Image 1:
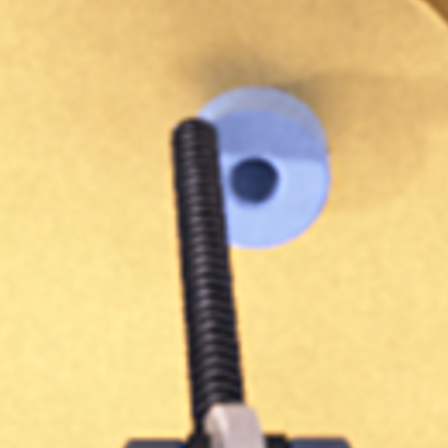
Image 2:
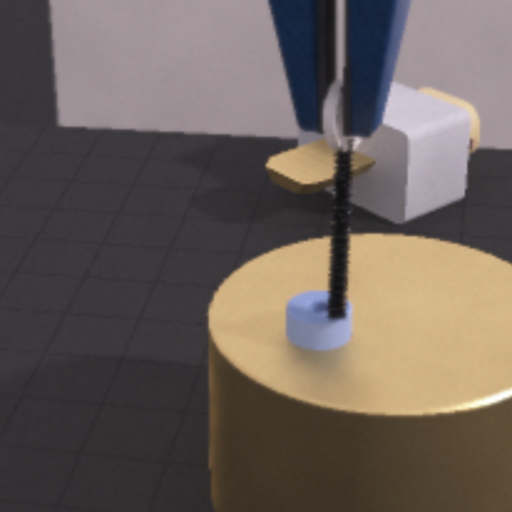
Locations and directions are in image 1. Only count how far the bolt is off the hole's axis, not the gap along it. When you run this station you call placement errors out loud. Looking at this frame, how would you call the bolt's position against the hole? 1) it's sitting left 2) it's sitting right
1
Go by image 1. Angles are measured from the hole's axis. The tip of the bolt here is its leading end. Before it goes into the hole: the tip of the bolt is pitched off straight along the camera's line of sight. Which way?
Toward the lens
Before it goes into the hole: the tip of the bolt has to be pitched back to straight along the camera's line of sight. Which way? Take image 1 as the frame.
Away from the lens
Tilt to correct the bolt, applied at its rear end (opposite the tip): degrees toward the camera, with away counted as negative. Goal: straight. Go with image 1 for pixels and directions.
19°
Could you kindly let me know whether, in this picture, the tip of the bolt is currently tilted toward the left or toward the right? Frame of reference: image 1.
The tip is tilted toward the left.
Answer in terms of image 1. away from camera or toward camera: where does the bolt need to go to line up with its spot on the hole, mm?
away from camera, 4.0 mm
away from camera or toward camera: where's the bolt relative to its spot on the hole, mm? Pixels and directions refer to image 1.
toward camera, 4.0 mm
